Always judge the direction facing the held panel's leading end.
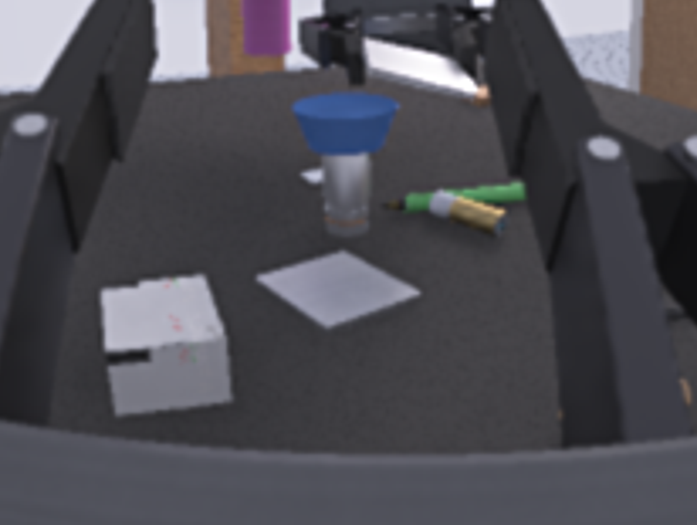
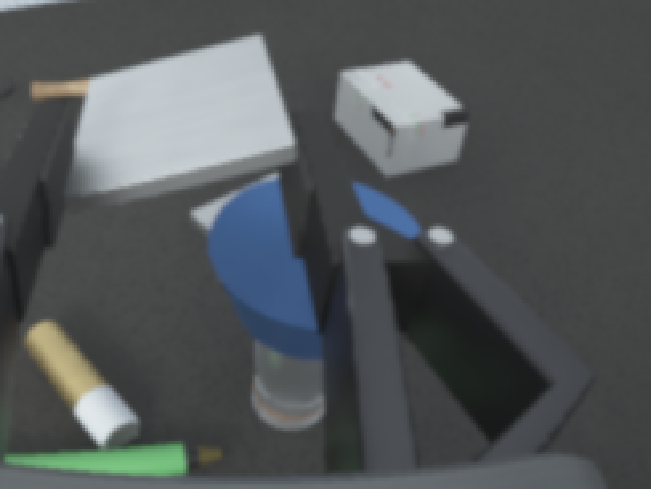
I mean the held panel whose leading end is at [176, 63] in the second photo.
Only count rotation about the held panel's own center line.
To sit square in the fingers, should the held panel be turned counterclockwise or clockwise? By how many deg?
18 degrees counterclockwise
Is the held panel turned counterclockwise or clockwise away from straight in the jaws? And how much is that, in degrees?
18 degrees clockwise
